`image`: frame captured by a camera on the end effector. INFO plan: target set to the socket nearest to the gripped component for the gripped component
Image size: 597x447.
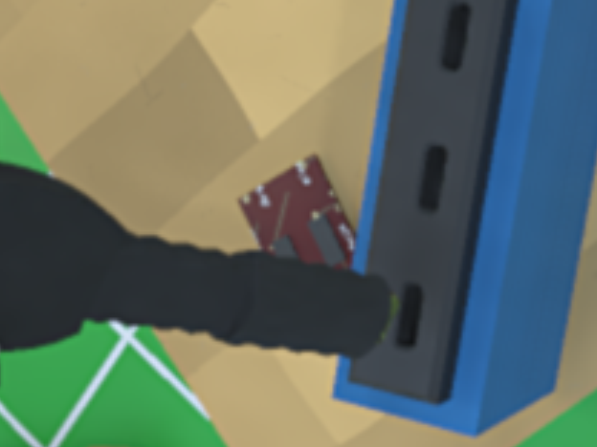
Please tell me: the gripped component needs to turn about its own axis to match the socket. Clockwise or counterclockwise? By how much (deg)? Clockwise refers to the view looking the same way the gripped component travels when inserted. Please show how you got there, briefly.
Across its leading end, its midline runs from [376, 341] to [397, 298]
Matched to the socket, that would run from [380, 344] to [392, 296]
So it's rolled about 15° clockwise
So: Counterclockwise, 15 degrees
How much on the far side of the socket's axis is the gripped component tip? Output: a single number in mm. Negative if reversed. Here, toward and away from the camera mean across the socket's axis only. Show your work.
Leading end at [386, 320], socket at [408, 316]
Gap along the axis ≈ 10.2 mm
Pushed straight in, it lands at [409, 314]
Its miss has a component of 1.0 px towards the camera
Scale that way ≈ 4.09 px/mm
Offset = 1.0 / 4.09 = 0.2 mm
So: -0.2
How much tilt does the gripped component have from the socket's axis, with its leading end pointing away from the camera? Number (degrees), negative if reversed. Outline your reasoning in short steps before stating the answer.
Leading end at [386, 320]
50 mm back along its center line: [181, 287]
If it were straight, that would be at [238, 358]
The difference has a component of 48.9 px away from the camera
At about 5.12 px/mm, that's 48.9 / 5.12 = 9.6 mm
Its back end leans asin(9.6 / 50) = 11° that way, so its leading end points towards the camera
So: -11
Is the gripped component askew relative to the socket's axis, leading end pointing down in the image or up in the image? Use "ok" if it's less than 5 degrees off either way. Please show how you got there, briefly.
Leading end at [386, 320]
50 mm back along its center line: [181, 287]
If it were straight, that would be at [238, 358]
The difference has a component of 84.0 px up in the image
At about 5.99 px/mm, that's 84.0 / 5.99 = 14.0 mm
Its back end leans asin(14.0 / 50) = 16° that way, so its leading end points down in the image
So: Down
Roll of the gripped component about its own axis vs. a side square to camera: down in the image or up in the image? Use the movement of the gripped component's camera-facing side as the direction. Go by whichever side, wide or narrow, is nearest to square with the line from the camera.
Down
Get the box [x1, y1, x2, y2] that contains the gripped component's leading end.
[373, 297, 399, 343]
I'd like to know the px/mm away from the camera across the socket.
4.1
